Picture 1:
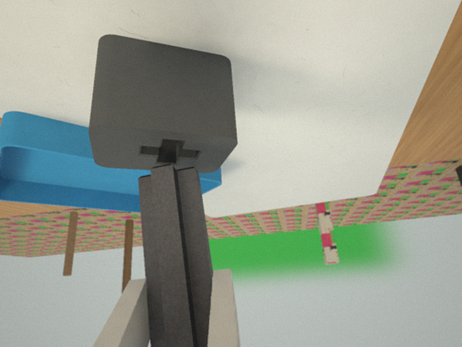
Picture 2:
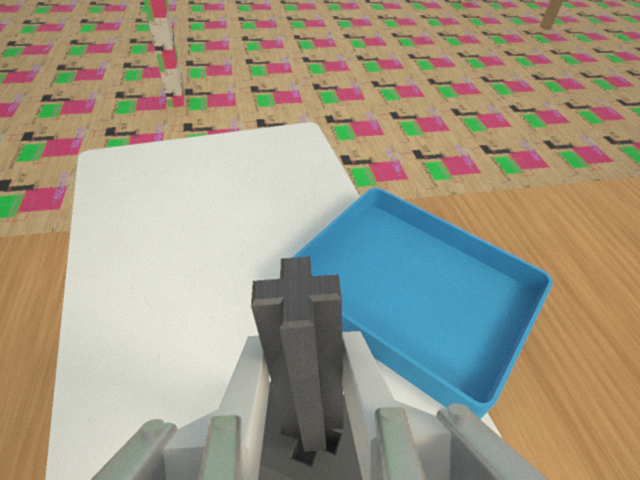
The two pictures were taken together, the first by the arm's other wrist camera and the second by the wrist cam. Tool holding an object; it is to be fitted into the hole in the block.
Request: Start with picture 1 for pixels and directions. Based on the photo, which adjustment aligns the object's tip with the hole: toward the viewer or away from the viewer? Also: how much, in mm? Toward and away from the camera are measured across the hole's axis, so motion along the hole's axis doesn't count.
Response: toward, 1.8 mm
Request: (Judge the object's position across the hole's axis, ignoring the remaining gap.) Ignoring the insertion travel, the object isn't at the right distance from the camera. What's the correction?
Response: Bring it closer to the camera.
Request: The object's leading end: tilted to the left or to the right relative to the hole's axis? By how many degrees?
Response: left, 6°
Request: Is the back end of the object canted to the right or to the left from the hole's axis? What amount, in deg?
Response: right, 6°
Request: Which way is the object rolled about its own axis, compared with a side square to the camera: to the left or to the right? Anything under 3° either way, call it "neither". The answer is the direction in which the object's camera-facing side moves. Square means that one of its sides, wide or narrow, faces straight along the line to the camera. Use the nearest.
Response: left
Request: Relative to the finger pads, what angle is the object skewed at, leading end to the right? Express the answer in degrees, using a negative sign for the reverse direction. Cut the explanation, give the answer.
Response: -3
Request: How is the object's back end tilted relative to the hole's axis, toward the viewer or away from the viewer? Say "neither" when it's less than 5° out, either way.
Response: neither
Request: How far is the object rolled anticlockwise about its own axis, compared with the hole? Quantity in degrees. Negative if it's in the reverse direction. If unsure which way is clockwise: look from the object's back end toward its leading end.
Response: +23
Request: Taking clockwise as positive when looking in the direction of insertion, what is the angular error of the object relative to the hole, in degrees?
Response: -23°
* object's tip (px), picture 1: (169, 173)
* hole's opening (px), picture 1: (170, 153)
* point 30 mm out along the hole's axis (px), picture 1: (170, 220)
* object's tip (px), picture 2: (313, 421)
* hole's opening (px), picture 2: (311, 432)
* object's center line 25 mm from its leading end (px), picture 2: (310, 395)
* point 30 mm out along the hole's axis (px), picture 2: (314, 406)
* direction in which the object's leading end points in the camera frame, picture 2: [0.04, 0.71, 0.70]
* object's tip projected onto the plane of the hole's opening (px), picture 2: (313, 428)
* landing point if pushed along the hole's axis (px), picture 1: (169, 155)
